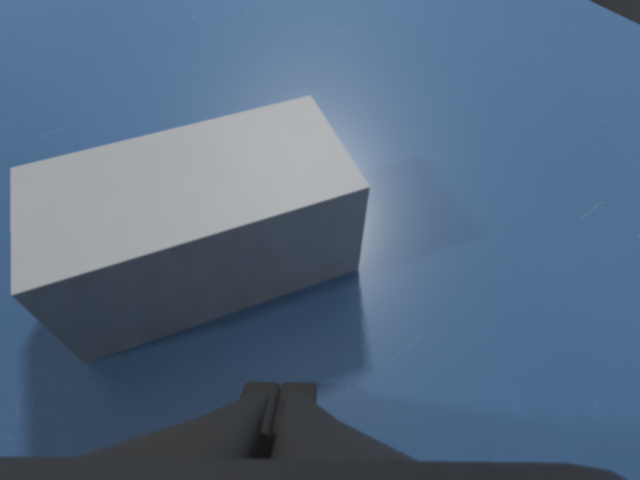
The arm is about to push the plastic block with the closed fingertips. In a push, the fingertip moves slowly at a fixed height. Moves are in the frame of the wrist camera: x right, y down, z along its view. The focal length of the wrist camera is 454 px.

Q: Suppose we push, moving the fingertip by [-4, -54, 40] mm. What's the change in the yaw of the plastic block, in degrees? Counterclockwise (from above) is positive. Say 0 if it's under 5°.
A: 37

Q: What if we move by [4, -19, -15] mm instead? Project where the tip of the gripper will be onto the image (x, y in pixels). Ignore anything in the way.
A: [293, 344]

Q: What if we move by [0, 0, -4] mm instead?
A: [279, 406]
